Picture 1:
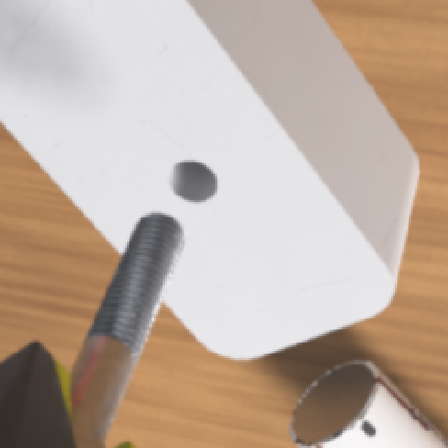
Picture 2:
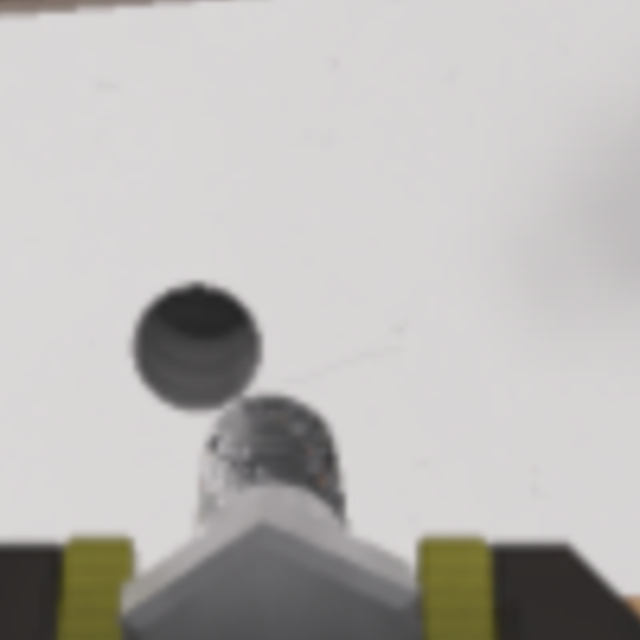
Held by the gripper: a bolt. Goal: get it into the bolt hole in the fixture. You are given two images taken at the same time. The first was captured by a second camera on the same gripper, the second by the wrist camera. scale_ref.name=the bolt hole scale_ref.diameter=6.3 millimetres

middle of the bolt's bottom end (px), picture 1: (161, 231)
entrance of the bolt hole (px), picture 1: (192, 181)
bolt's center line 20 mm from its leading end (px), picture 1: (108, 357)
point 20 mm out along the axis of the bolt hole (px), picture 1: (148, 289)
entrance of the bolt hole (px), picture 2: (197, 348)
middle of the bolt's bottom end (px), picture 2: (270, 457)
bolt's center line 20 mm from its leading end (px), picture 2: (272, 560)
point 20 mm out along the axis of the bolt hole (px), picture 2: (188, 422)
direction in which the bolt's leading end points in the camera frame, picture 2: [0.00, -0.25, 0.97]
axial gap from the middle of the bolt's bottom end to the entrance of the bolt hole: 14.9 mm
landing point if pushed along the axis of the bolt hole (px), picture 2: (268, 399)
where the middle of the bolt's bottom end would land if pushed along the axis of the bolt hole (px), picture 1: (194, 153)

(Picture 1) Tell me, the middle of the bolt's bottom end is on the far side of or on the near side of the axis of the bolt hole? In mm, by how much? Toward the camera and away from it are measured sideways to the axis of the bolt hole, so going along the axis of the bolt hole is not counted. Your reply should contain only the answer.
4.1 mm to the near side

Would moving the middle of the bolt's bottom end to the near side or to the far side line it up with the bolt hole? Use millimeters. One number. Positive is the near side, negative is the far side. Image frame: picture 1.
-4.1

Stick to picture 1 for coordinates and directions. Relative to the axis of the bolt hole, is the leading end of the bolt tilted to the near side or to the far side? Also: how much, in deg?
0°

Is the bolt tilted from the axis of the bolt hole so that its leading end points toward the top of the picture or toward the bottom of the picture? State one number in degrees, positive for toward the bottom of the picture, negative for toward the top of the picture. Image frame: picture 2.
0

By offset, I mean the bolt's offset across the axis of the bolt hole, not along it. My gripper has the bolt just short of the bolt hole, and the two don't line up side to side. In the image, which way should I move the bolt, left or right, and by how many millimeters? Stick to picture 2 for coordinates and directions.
Left, 3.4 mm
